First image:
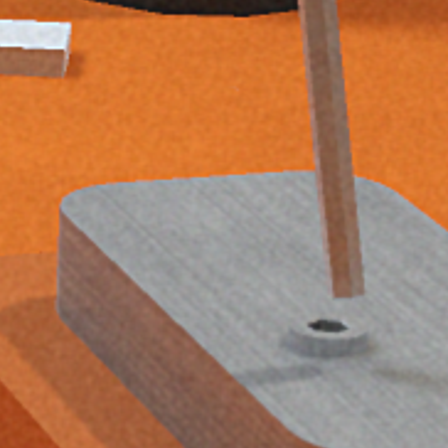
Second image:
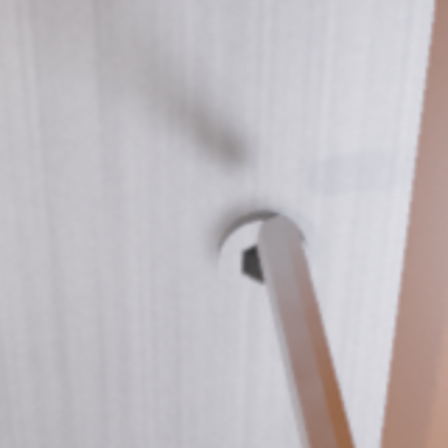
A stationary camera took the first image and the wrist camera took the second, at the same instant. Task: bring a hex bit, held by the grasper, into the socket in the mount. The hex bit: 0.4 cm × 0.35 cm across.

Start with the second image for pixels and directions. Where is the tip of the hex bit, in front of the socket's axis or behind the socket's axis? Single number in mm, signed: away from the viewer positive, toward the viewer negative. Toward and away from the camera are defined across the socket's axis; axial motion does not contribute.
-5.7
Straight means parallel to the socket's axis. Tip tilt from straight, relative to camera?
10° toward the camera.
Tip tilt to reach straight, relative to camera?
10° away from the camera.
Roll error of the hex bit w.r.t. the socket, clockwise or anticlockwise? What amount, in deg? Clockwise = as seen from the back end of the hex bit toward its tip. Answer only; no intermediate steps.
5° clockwise
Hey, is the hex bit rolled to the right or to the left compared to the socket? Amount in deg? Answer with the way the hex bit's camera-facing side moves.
5° right
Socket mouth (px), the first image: [328, 325]
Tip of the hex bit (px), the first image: [346, 296]
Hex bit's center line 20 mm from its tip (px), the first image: [327, 108]
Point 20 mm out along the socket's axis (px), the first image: [338, 145]
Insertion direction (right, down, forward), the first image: [-0.01, 0.96, 0.27]
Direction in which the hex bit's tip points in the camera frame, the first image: [0.12, 0.98, 0.13]
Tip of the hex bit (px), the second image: [276, 231]
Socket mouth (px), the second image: [263, 262]
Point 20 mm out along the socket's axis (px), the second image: [275, 379]
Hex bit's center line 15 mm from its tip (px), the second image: [303, 345]
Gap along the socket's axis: 5.3 mm
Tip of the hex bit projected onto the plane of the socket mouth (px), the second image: [273, 204]
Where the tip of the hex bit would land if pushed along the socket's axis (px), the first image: [343, 344]
